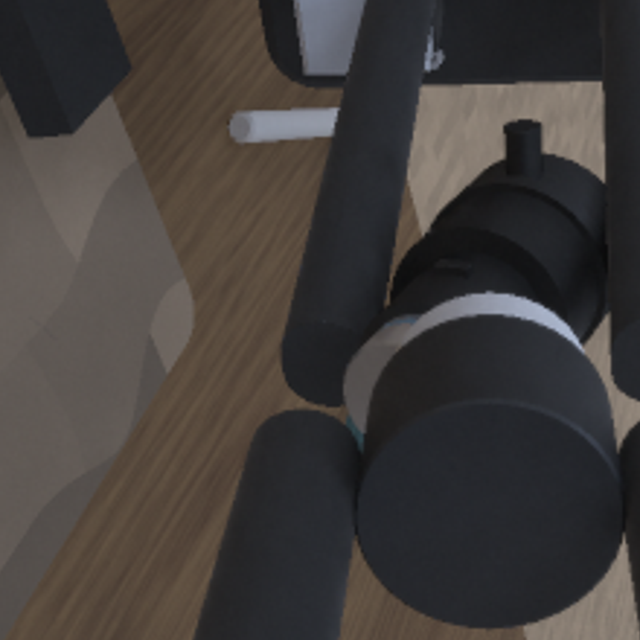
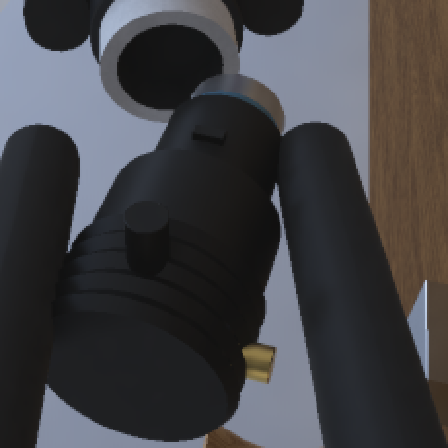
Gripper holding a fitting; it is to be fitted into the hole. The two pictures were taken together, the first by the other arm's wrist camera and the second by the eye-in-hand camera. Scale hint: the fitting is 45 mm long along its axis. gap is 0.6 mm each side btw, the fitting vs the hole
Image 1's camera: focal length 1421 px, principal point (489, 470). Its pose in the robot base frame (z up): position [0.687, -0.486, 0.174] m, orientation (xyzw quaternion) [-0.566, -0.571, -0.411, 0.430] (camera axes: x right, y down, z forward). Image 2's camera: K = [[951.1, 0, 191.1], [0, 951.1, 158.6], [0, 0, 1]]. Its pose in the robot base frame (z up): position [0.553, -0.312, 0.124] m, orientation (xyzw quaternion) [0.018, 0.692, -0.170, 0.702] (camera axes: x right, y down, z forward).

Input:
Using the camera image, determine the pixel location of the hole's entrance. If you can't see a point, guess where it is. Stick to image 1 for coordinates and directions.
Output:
(489, 385)
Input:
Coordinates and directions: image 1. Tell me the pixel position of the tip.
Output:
(401, 402)
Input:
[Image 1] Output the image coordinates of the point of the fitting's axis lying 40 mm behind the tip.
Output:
(533, 254)
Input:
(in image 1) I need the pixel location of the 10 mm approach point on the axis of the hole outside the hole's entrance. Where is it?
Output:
(489, 340)
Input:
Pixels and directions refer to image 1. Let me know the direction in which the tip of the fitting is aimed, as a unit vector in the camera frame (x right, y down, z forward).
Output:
[-0.36, 0.49, -0.80]
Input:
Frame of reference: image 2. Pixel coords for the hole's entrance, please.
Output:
(170, 69)
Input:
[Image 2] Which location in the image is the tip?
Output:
(238, 111)
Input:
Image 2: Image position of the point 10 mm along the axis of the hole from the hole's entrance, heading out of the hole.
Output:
(174, 116)
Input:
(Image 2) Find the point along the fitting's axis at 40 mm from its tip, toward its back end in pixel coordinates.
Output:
(143, 340)
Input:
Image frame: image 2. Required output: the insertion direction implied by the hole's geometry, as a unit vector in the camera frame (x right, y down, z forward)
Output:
[-0.07, -0.68, 0.73]
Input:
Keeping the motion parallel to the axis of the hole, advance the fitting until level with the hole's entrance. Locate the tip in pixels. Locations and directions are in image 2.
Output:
(234, 89)
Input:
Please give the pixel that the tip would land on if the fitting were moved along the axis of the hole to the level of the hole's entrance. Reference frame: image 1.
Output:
(398, 426)
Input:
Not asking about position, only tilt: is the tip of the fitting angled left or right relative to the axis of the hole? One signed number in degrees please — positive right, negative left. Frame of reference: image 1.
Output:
-21
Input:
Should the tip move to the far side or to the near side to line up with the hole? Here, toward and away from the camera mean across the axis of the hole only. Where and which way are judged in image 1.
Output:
near side
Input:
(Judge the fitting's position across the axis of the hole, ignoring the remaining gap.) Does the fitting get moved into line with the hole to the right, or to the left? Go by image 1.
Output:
right
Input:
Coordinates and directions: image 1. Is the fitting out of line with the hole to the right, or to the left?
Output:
left
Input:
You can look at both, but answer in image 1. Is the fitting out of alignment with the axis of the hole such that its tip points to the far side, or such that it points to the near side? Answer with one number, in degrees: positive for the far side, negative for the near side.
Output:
3
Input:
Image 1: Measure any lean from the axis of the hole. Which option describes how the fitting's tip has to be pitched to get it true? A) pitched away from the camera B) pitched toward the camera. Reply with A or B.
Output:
B
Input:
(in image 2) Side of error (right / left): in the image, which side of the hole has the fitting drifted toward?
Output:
Right
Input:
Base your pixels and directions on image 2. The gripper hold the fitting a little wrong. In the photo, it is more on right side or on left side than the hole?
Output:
Right side
